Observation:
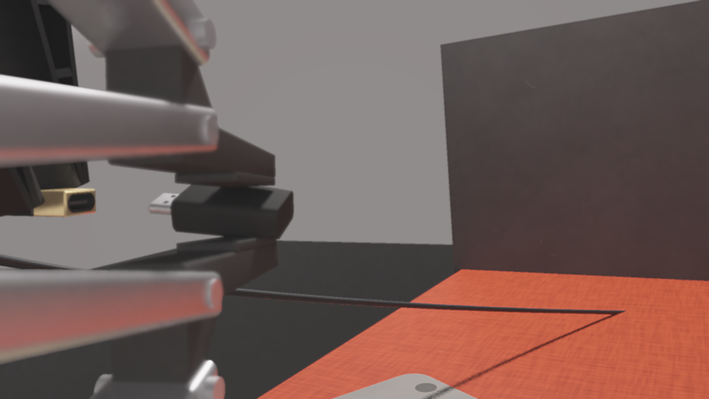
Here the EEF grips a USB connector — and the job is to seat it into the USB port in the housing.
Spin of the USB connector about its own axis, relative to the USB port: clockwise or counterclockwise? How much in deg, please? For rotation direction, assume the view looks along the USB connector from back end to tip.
19° counterclockwise
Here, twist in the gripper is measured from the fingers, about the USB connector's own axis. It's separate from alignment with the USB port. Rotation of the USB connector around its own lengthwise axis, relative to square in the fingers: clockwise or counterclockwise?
Counterclockwise
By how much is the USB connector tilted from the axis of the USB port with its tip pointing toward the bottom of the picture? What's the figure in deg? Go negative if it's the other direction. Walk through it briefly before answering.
Tip at [156, 202]
30 mm back along its center line: [281, 213]
If it were straight, that would be at [281, 204]
The difference has a component of 9.1 px toward the bottom of the picture
At about 4.44 px/mm, that's 9.1 / 4.44 = 2.0 mm
Its back end leans asin(2.0 / 30) = 4° that way, so its tip points toward the top of the picture
Final answer: -4
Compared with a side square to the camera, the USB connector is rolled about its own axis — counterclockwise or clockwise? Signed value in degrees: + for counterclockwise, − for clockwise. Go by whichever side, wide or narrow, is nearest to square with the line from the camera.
25
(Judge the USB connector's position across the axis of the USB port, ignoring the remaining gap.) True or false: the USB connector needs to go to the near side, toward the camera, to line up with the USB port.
True
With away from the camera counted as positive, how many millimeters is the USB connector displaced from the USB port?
1.4 mm
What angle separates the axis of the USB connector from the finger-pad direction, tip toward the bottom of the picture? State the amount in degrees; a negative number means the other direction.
-6
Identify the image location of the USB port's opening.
[81, 202]
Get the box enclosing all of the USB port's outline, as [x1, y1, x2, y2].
[69, 194, 93, 210]
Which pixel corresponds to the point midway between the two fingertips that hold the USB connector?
[250, 211]
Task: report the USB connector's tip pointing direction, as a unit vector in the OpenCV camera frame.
[-0.99, -0.08, 0.15]
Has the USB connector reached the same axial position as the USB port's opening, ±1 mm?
No
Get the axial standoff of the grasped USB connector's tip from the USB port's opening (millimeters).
18.3
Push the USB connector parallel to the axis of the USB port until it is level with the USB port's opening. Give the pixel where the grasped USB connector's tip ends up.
[85, 201]
